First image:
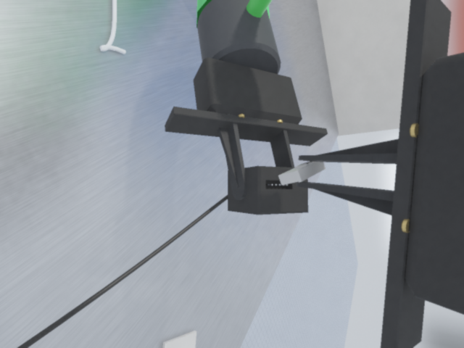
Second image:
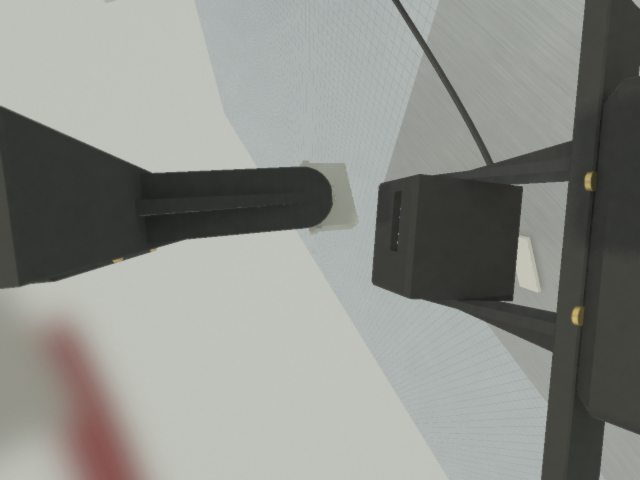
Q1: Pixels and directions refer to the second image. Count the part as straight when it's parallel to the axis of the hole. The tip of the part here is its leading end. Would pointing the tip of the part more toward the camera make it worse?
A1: No
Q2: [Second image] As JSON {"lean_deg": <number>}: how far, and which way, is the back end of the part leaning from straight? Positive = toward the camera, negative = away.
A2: {"lean_deg": 8}
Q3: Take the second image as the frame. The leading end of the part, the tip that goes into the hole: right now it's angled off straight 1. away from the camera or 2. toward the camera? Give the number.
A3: 1
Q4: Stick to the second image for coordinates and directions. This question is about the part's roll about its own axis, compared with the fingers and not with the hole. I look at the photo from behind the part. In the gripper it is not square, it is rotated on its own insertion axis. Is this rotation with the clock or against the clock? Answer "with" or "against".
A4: against
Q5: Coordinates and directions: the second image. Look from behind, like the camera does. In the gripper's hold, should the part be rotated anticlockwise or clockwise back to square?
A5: It should be rotated clockwise by 20 degrees.
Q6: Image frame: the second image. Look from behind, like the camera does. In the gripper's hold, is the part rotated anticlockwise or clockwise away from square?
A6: It's rotated anticlockwise by 20 degrees.
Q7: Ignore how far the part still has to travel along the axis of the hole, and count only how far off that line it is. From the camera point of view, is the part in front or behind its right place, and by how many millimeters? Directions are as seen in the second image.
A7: In front, 4.6 mm
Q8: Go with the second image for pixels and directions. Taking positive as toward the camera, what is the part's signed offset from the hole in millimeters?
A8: +4.6 mm
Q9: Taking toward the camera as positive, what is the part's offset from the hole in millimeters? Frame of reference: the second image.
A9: 4.6 mm
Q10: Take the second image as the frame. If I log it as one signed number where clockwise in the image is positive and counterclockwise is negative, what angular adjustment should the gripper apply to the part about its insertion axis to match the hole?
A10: 20°
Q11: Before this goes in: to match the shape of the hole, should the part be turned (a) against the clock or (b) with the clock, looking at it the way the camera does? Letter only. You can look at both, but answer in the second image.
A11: b
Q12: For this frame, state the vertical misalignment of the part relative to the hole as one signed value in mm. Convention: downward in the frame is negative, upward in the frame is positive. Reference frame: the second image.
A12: +7.1 mm
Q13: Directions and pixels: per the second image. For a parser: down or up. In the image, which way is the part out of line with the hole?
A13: up
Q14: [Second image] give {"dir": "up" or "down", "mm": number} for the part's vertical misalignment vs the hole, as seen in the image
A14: {"dir": "up", "mm": 7.1}
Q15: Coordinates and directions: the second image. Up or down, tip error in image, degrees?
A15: Up 8°
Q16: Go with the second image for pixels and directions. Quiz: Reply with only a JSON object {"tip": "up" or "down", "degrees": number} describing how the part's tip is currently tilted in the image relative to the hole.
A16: {"tip": "up", "degrees": 8}
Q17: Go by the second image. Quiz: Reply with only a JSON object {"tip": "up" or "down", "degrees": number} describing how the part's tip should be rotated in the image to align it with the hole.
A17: {"tip": "down", "degrees": 8}
